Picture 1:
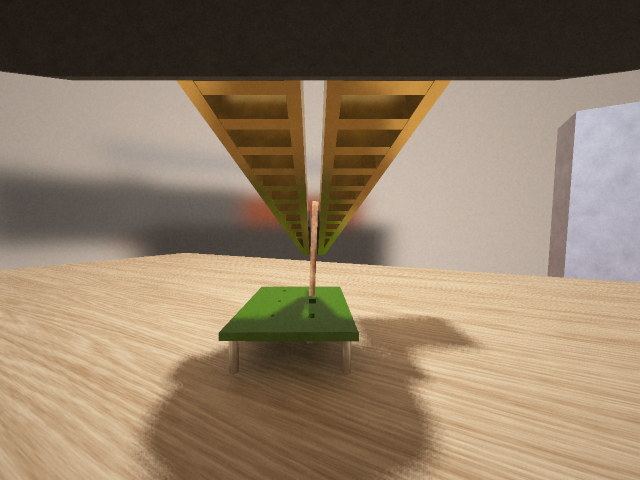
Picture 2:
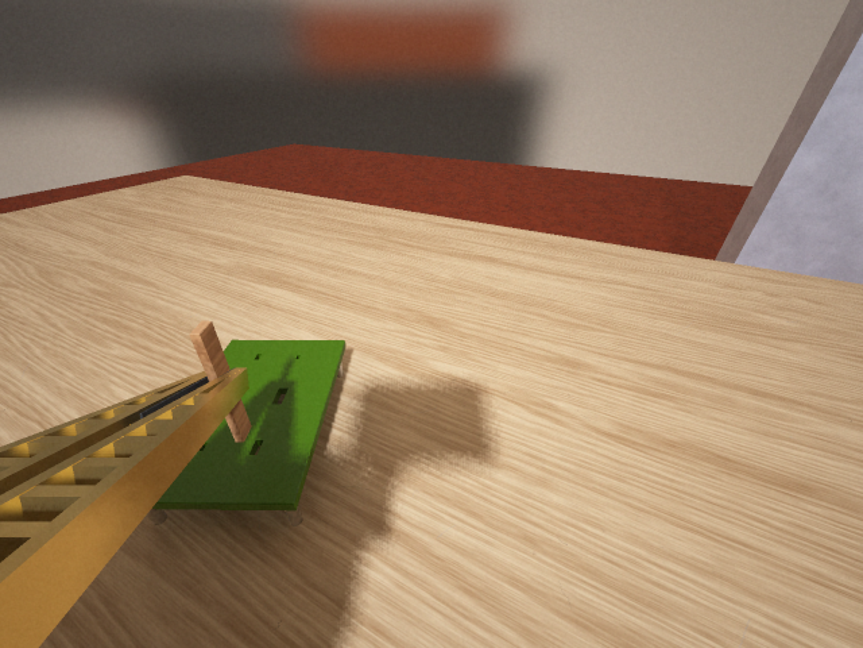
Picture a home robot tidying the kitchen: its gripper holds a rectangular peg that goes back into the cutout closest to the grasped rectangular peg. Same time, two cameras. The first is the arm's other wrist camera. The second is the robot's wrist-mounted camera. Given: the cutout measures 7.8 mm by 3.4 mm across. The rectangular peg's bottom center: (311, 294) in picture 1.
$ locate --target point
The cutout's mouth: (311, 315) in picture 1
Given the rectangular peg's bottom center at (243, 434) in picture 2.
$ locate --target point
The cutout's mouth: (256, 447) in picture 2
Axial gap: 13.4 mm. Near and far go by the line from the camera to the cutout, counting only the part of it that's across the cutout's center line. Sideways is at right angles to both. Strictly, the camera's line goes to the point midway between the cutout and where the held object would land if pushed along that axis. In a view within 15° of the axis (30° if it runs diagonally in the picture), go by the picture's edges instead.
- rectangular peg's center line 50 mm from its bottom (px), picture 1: (315, 204)
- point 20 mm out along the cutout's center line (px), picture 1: (311, 281)
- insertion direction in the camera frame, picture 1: [0.00, 1.00, 0.08]
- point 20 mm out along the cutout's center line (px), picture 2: (242, 415)
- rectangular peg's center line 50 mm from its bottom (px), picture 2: (202, 331)
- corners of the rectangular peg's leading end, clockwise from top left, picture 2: (243, 426), (251, 426), (244, 442), (235, 442)
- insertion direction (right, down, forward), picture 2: [0.00, 0.81, 0.59]
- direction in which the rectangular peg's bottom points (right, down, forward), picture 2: [-0.04, 0.81, 0.59]
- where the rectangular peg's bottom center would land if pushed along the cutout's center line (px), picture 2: (253, 454)
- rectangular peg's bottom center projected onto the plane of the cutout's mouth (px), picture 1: (312, 317)

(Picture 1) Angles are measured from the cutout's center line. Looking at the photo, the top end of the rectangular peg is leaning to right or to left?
right

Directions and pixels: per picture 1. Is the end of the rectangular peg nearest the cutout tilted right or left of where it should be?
left

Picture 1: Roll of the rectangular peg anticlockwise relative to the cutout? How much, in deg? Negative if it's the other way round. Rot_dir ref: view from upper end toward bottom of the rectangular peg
0.6

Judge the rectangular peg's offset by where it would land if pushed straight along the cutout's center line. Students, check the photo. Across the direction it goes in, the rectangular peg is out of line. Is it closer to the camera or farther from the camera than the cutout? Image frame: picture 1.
Closer

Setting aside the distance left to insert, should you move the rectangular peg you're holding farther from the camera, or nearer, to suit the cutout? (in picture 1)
Farther

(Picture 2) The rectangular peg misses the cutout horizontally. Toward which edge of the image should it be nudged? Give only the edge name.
right

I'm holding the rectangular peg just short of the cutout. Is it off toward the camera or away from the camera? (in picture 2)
It's off toward the camera.
